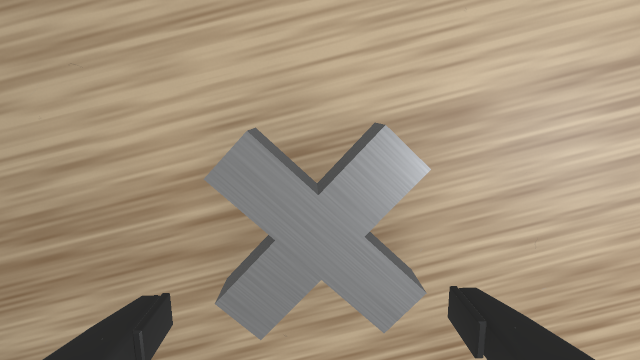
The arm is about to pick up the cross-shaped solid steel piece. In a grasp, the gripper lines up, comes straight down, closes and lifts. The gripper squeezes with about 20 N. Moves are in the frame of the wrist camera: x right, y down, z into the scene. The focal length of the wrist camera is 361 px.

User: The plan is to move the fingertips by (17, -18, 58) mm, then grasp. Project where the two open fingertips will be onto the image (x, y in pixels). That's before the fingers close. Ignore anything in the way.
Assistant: (261, 224) and (440, 221)

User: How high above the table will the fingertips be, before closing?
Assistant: 7 mm

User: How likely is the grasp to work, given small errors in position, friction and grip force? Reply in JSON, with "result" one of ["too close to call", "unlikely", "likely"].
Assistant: {"result": "too close to call"}

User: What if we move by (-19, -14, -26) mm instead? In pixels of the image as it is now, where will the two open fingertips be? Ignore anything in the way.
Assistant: (42, 286) and (406, 277)

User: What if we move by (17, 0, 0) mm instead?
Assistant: (229, 308) and (504, 301)

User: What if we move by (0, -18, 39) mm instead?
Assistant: (211, 230) and (414, 226)

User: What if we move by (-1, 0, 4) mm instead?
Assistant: (172, 303) and (438, 297)

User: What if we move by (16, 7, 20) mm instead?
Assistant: (239, 306) and (471, 300)
